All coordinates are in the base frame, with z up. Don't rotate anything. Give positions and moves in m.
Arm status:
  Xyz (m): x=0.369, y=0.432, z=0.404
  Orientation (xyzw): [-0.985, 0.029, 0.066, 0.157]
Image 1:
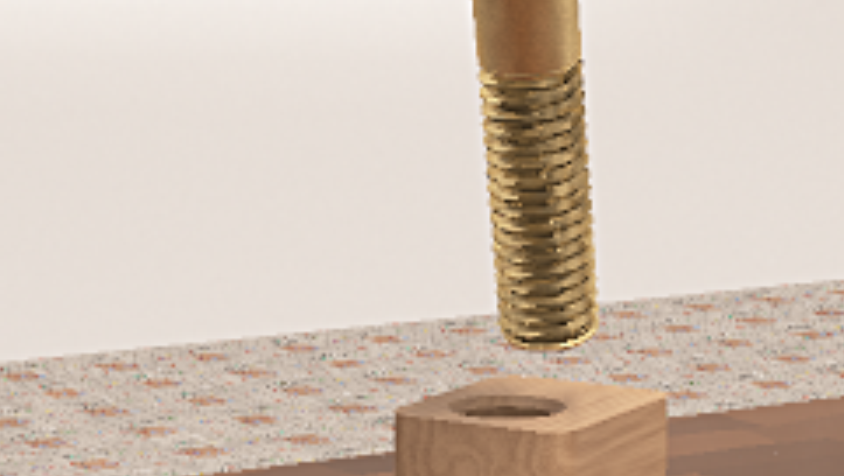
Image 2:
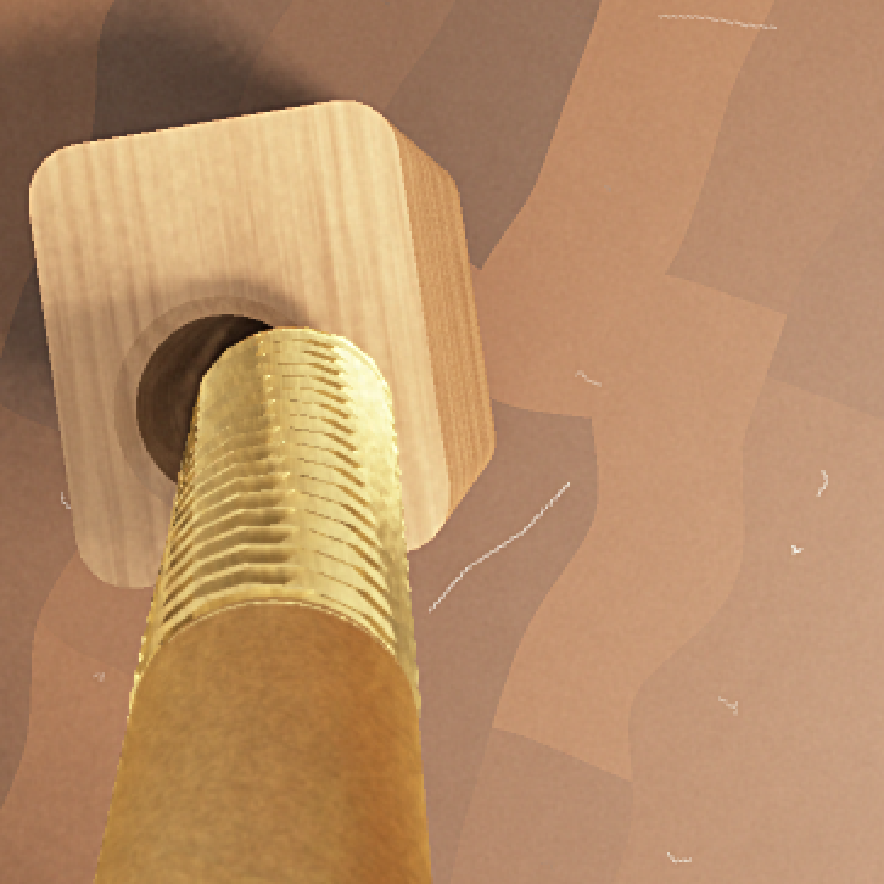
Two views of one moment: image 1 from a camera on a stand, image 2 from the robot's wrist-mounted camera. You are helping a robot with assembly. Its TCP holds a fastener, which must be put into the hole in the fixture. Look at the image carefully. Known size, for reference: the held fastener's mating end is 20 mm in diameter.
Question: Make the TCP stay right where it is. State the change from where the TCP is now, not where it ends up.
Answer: x=0.000, y=0.000, z=0.000

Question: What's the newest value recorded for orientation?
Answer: [-0.985, 0.029, 0.066, 0.157]
